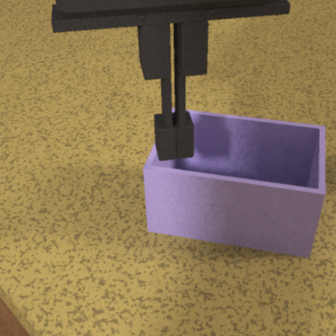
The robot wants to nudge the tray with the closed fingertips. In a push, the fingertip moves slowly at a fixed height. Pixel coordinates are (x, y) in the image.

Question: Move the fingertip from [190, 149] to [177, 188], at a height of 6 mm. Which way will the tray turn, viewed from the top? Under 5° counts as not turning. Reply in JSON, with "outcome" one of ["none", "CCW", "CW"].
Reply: {"outcome": "CCW"}
